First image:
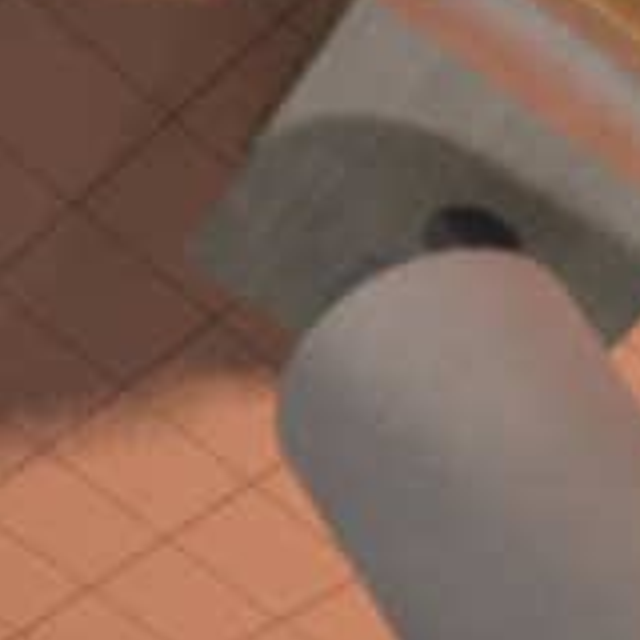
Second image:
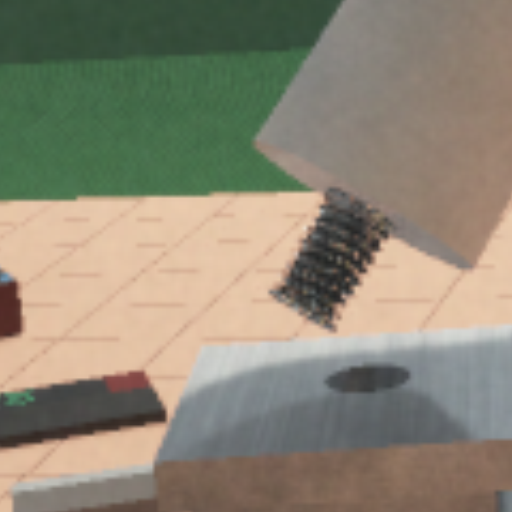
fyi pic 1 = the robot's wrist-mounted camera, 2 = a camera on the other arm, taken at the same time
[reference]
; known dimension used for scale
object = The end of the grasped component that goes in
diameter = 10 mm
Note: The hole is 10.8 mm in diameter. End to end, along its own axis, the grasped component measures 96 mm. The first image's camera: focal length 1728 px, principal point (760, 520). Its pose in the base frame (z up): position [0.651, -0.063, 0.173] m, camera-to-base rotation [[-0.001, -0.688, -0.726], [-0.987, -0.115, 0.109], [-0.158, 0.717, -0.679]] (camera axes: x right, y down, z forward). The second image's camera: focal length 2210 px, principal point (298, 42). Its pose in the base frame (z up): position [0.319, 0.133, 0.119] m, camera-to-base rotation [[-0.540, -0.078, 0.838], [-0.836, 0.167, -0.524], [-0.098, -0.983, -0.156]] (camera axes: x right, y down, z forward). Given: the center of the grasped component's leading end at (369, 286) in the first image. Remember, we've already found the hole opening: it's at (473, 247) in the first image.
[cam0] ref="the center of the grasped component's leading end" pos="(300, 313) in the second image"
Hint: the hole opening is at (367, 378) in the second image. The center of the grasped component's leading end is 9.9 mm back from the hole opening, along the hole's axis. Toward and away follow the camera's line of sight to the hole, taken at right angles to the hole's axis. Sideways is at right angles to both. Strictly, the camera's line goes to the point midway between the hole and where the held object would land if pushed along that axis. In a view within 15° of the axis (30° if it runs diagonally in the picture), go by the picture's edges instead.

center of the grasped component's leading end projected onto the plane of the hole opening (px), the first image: (399, 227)
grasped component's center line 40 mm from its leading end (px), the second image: (463, 34)

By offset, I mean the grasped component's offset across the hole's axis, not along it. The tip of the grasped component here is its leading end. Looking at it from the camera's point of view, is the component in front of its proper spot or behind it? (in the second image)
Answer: front

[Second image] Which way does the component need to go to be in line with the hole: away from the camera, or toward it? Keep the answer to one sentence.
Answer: It needs to go away from the camera.
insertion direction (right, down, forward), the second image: [0.10, 0.98, 0.16]

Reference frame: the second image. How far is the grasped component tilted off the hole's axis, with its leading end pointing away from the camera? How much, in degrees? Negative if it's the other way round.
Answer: -19.5
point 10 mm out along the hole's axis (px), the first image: (446, 308)
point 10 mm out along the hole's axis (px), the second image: (360, 300)

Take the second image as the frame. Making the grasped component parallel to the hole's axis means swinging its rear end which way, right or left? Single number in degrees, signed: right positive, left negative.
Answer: -35.9
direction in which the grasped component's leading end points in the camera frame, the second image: [-0.50, 0.85, -0.15]
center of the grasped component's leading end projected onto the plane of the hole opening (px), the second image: (308, 391)
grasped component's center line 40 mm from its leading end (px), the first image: (547, 561)

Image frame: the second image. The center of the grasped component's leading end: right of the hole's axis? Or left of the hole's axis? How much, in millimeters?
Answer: left, 7.4 mm

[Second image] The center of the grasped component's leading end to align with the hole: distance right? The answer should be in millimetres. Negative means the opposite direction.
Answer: +7.4
